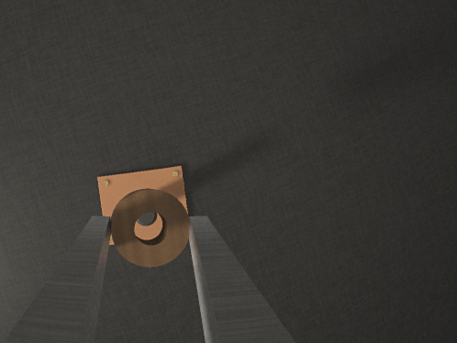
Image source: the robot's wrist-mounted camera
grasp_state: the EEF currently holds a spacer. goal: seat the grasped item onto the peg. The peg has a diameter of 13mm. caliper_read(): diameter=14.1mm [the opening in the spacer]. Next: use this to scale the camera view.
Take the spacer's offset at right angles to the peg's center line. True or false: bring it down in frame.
True

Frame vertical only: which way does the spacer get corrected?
Toward the bottom
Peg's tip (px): [146, 215]
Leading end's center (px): [147, 224]
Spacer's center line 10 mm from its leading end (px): [150, 227]
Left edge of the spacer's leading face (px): [110, 225]
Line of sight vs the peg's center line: 8°
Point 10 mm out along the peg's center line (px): [146, 217]

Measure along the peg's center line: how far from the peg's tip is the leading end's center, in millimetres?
Can't tell exactly when looking along the axis: about 29 to 51 mm. A side view would help.
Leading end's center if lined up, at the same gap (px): [148, 227]
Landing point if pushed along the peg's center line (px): [145, 213]
